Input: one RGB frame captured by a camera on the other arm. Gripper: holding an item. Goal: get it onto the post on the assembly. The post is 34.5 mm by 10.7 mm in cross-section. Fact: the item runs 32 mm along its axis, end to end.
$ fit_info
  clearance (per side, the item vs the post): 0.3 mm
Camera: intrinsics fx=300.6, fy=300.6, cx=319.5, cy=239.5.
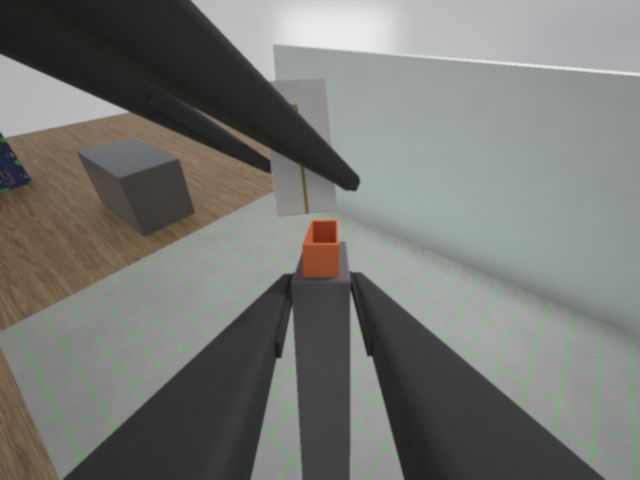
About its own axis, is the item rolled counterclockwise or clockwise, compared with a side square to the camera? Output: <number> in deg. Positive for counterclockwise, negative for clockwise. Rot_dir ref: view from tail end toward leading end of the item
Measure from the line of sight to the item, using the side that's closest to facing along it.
+5
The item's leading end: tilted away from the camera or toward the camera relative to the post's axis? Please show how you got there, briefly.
If it were straight, the item would be seen about 79° from end-on
It's seen about 89° from end-on
Its tail end leans 89 - 79 = 10° away from the camera, so its leading end points toward the camera
Final answer: Toward
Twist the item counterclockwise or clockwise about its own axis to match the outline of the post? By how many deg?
Clockwise, 12°
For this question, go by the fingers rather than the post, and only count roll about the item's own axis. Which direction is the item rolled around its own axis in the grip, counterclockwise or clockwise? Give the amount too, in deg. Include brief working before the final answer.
Across its leading end, its midline runs from (277, 215) to (325, 210)
Square in the fingers, that would run from (279, 215) to (320, 211)
So it's rolled about 27° clockwise
Final answer: Clockwise, 27°
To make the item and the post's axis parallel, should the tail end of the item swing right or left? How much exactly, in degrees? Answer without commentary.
Right, 4°
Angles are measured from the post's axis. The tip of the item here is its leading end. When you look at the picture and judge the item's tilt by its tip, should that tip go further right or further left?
The tip should go further left.
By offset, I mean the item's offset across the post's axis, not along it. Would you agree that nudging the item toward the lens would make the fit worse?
Yes
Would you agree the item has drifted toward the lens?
Yes
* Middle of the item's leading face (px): (301, 213)
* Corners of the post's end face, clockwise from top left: (311, 219), (338, 219), (338, 244), (302, 245)
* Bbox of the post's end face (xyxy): [302, 219, 338, 245]
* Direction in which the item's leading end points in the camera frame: [0.10, 0.99, 0.11]
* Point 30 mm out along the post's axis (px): (320, 139)
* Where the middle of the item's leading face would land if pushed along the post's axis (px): (302, 237)
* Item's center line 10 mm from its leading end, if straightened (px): (299, 180)
